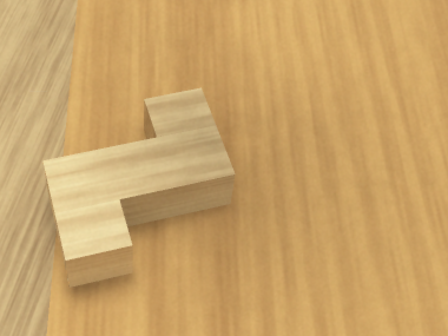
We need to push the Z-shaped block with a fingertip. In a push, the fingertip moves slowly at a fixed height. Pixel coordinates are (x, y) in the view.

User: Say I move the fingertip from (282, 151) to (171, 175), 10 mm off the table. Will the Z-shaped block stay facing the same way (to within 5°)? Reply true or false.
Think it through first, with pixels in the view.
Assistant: In the view, it goes mostly left.
The center of mass is at (138, 182).
The push's line passes through the center of mass.
Pushing left, through the center of mass, slides it with almost no turn.
Answer: true
